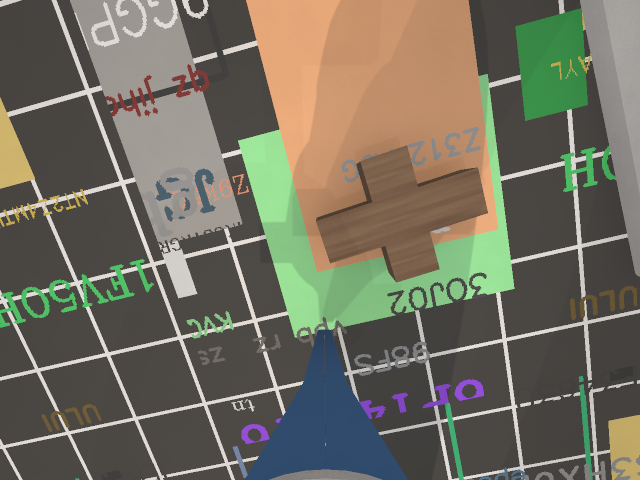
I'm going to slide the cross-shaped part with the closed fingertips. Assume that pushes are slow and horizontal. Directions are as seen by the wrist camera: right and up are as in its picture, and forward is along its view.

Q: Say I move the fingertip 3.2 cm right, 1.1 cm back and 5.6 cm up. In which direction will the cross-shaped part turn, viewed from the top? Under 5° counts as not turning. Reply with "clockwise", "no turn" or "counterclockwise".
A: no turn
